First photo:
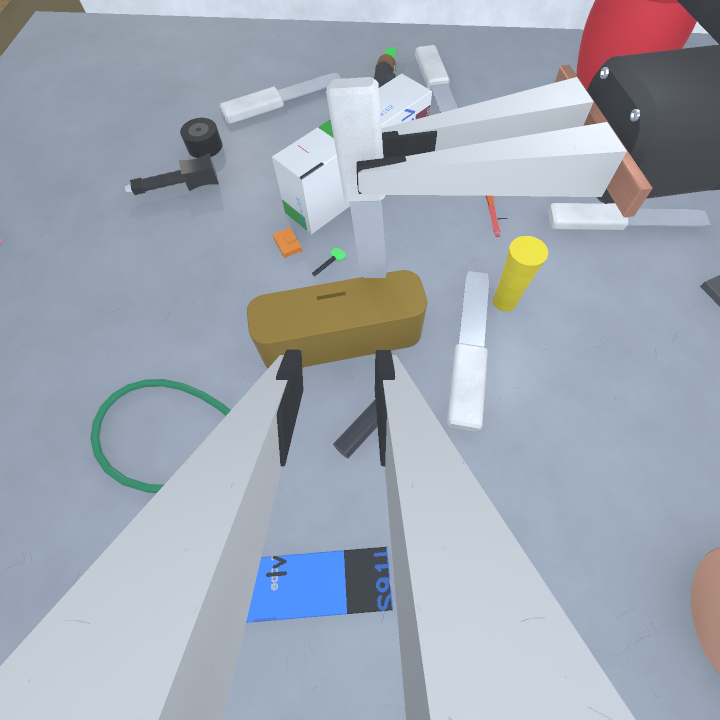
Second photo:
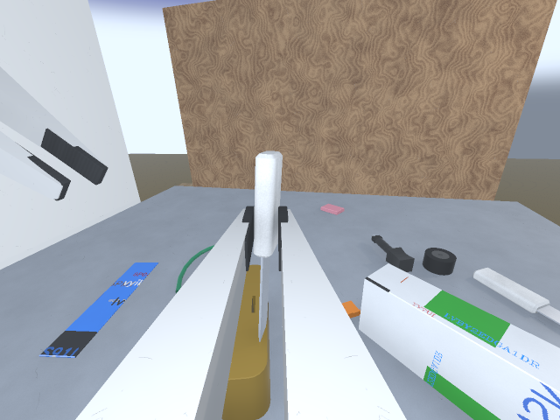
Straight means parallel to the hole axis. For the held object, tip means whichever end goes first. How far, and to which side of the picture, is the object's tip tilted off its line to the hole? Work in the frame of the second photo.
5° to the left
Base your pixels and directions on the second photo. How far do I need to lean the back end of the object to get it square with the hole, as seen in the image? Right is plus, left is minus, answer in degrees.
-5°
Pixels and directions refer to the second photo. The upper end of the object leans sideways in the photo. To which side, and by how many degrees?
Right, 5°
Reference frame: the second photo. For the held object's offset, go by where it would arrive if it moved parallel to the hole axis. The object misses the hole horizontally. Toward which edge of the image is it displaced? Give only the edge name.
right
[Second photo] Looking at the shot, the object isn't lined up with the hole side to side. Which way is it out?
Right
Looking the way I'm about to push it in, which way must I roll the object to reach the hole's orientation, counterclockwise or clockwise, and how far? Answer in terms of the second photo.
Counterclockwise, 16°.
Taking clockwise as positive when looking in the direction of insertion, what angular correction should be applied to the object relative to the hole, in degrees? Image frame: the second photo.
-16°
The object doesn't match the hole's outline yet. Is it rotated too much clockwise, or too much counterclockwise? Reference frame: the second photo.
It's rotated too much clockwise.
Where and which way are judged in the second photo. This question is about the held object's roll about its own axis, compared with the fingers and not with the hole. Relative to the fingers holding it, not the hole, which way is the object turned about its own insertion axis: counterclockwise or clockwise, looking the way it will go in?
Clockwise
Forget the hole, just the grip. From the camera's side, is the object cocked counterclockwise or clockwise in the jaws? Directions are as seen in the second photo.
clockwise
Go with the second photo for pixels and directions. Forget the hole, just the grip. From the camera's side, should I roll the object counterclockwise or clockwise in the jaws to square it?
counterclockwise
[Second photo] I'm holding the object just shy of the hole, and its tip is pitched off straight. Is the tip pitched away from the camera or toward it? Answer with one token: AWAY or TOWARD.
TOWARD
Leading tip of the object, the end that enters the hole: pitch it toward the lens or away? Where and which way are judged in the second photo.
Away
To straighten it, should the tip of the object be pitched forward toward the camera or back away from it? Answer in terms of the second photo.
The tip should be pitched back away from the camera.
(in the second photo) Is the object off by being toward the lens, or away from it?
Toward the lens, 31.1 mm.
